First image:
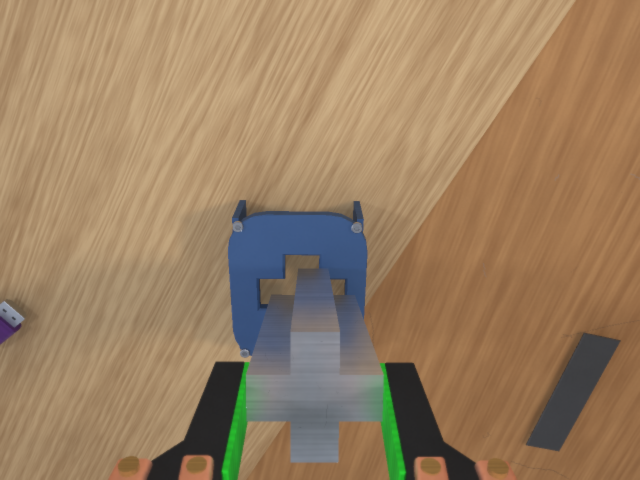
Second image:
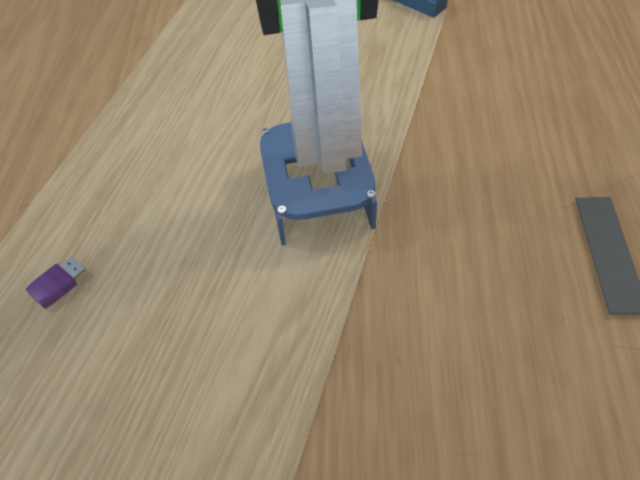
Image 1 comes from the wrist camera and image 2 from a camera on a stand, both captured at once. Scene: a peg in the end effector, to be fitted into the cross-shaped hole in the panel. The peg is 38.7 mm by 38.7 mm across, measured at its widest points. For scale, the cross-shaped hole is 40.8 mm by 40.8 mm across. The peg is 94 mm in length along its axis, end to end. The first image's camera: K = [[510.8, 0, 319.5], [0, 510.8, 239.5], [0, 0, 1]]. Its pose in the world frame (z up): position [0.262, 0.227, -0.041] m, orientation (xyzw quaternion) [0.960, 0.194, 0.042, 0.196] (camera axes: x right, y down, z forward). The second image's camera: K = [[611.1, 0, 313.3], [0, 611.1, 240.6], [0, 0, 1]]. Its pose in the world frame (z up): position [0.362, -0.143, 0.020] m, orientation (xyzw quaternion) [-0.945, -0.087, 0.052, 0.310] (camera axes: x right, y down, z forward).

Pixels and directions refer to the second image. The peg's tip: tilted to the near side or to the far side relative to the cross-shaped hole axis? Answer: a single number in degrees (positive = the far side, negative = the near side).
-15

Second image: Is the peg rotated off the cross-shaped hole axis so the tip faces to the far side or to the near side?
Near side

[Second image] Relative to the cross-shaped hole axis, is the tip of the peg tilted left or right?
Right

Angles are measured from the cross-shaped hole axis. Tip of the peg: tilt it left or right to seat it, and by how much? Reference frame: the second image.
Left by 2°

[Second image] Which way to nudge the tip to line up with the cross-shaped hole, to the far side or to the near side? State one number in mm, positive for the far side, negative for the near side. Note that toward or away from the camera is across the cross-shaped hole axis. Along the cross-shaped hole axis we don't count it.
2.3

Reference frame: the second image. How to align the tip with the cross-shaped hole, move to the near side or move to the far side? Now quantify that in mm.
2.3 mm to the far side

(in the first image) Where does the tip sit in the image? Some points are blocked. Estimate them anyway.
(312, 309)

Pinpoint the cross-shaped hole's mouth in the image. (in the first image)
(302, 295)

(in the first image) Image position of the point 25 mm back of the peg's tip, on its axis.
(313, 325)

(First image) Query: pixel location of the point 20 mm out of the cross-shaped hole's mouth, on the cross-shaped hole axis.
(300, 317)

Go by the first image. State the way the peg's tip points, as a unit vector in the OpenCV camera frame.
[-0.02, -0.13, 0.99]

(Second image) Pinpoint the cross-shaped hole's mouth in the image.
(319, 162)

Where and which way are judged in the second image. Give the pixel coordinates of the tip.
(328, 155)

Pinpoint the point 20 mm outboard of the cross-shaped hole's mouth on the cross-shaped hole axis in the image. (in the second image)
(317, 138)

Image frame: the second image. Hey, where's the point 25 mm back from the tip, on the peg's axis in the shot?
(325, 118)

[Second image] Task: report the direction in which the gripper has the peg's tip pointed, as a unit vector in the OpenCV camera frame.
[0.08, 0.78, 0.61]

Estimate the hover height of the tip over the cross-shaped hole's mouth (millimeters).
7.6

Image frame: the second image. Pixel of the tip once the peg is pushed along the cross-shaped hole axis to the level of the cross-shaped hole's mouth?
(328, 164)

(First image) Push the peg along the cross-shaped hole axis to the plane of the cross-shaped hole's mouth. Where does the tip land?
(313, 301)

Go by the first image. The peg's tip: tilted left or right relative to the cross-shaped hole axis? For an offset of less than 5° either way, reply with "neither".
neither
